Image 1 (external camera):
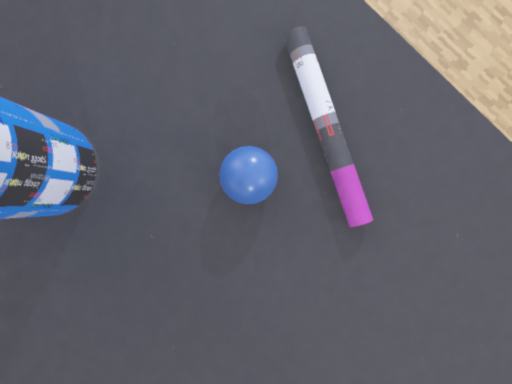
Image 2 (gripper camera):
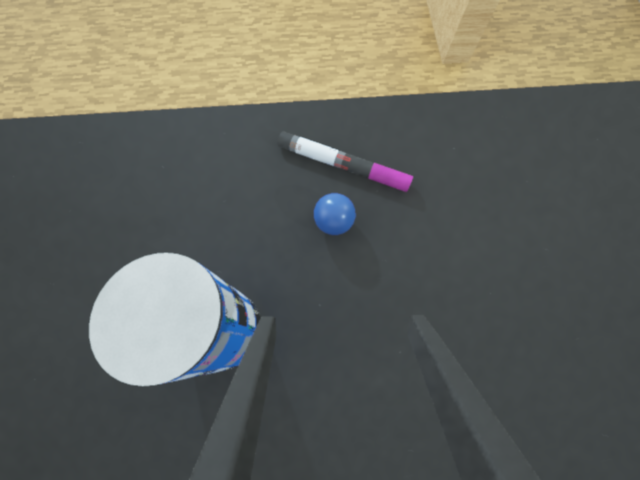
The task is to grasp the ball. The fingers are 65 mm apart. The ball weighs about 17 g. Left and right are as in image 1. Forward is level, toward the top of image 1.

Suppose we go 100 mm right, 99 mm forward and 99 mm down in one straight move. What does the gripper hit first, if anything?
Nothing
